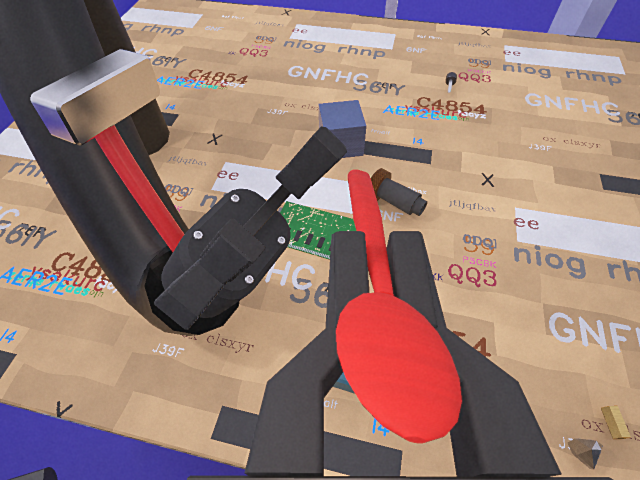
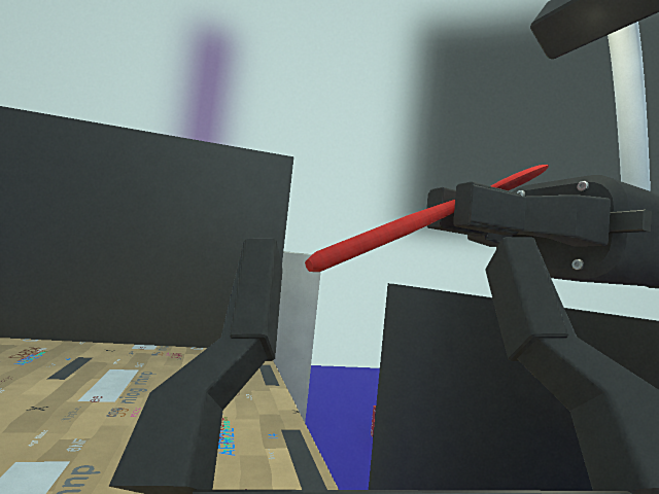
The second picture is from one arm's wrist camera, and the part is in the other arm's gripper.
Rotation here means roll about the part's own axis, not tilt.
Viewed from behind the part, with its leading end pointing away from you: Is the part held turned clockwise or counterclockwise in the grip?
clockwise
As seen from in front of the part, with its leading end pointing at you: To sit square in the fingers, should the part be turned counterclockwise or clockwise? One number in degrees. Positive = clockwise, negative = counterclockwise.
16
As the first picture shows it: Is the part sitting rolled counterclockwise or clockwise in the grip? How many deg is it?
clockwise, 16°
